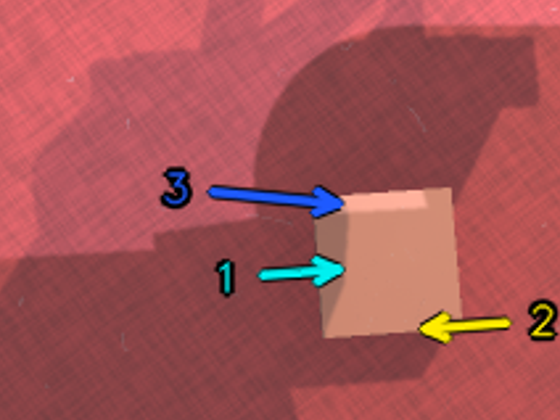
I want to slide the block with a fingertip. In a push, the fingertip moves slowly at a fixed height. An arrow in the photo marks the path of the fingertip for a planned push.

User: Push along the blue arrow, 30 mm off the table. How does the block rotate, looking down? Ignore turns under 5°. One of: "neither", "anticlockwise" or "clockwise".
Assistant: clockwise
